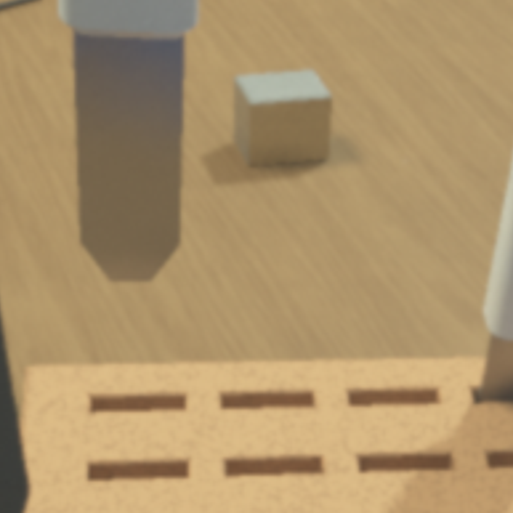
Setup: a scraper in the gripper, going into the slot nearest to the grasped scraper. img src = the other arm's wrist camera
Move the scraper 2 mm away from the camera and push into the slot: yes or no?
No. That move goes the wrong way. Tilt the scraper's tail end 3 deg towards the camera, pivoting on its leading end. Shift the scraper 2 mm towards the camera. Then guide it straight in.
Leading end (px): [130, 280]
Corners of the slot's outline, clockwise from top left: [87, 462], [188, 459], [189, 476], [87, 479]
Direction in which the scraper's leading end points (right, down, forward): [-0.11, 0.75, 0.65]
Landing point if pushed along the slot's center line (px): [137, 460]
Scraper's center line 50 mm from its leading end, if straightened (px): [119, 12]
